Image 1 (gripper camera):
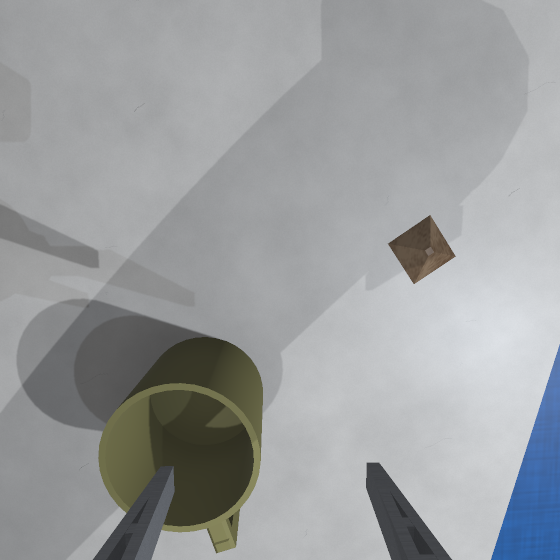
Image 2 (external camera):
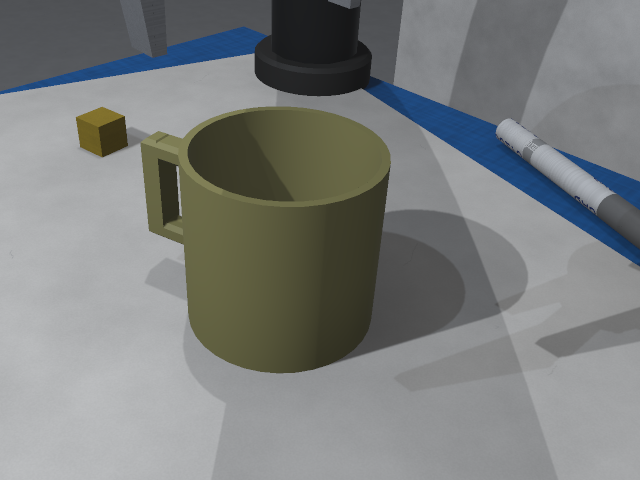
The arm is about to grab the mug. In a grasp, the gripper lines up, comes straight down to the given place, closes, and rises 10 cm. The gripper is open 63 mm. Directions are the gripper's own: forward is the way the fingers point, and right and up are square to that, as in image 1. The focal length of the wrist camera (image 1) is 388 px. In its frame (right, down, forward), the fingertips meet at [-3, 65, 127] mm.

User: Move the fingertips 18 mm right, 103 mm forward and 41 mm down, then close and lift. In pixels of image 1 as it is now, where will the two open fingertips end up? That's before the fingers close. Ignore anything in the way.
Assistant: [248, 430] and [352, 428]

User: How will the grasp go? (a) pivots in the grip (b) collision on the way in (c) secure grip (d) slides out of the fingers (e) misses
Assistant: c

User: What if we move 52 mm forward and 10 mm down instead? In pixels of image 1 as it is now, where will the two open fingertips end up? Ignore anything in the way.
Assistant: [202, 426] and [338, 424]

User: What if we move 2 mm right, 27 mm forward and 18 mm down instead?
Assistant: [198, 477] and [354, 474]

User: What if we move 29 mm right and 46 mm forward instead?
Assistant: [264, 410] and [404, 408]
